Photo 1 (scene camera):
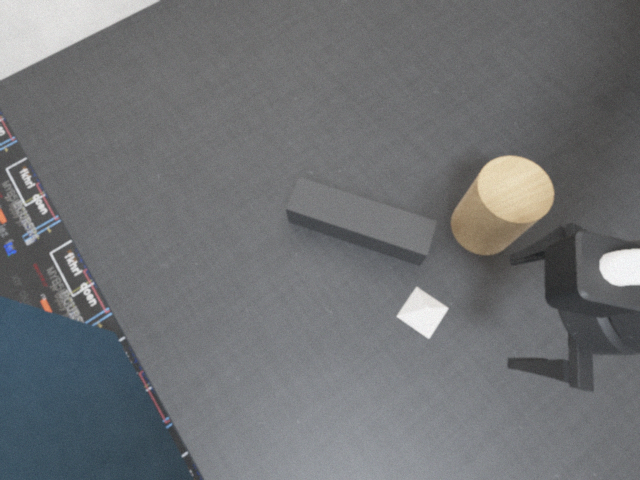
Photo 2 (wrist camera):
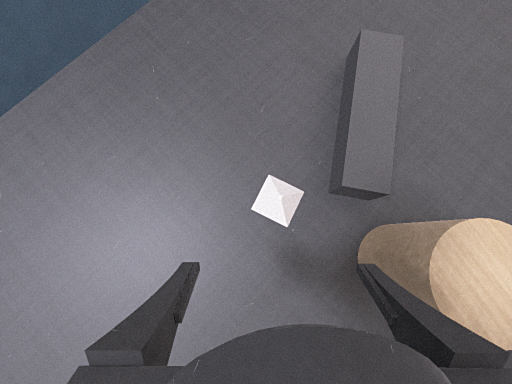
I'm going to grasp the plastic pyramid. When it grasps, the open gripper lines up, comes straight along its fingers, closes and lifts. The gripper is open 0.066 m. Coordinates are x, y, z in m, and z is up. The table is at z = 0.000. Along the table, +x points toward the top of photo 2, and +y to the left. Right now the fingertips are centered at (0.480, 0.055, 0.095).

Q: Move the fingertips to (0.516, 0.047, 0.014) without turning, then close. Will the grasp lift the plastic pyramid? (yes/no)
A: no

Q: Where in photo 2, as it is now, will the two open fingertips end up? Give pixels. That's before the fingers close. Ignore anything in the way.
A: (236, 204) and (319, 205)
